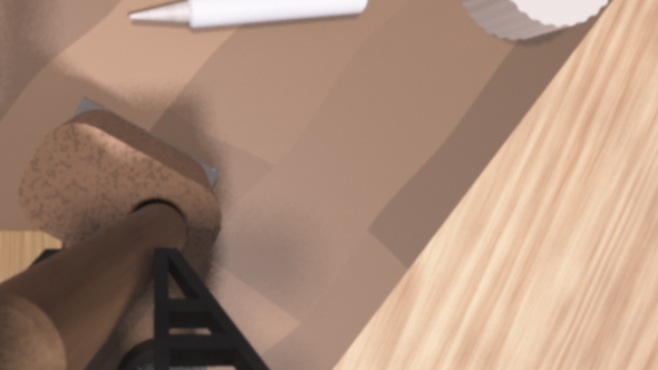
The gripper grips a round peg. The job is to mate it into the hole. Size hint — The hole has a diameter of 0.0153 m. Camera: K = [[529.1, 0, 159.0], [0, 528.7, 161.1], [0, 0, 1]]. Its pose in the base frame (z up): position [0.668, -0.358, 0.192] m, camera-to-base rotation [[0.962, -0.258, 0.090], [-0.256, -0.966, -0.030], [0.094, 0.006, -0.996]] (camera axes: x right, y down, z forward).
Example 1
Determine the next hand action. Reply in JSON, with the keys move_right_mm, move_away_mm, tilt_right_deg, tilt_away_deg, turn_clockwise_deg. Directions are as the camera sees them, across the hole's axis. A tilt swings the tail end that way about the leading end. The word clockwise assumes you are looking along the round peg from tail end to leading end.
{"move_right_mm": -0.7, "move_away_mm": -0.5, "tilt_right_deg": 12, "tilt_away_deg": 8, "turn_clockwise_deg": 0}
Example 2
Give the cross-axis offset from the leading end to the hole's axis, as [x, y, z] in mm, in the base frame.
[-0.6, 0.7, 0.0]
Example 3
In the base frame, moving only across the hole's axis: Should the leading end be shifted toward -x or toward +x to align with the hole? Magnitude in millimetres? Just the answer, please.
-x, 0.6 mm
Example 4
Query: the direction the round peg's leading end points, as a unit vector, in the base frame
[0.29, -0.05, -0.96]
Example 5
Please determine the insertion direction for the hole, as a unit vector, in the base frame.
[0.14, 0.15, -0.98]
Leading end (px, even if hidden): (159, 231)
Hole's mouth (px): (156, 227)
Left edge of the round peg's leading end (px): (135, 229)
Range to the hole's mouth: 14.1 cm
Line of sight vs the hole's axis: 18°
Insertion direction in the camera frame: [0.00, -0.18, 0.98]
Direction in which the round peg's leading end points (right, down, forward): [0.20, -0.04, 0.98]
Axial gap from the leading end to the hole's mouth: 1.7 mm
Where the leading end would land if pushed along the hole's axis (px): (159, 229)
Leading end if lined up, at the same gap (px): (156, 229)
